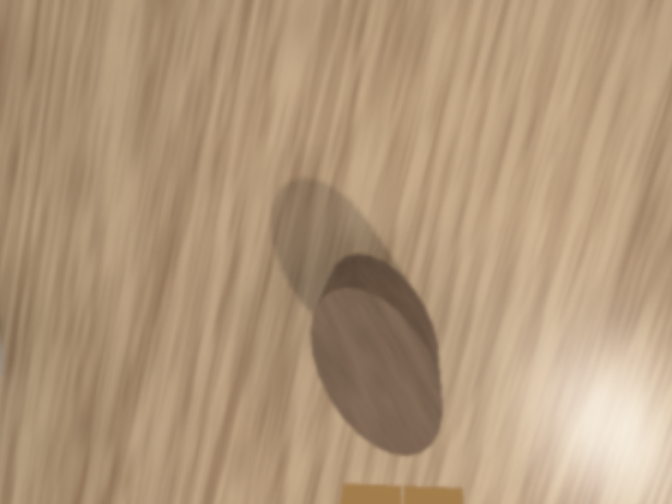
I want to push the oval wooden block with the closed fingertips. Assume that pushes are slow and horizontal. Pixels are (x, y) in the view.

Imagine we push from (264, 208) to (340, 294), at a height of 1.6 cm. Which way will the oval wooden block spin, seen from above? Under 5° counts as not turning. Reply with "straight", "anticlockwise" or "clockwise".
straight
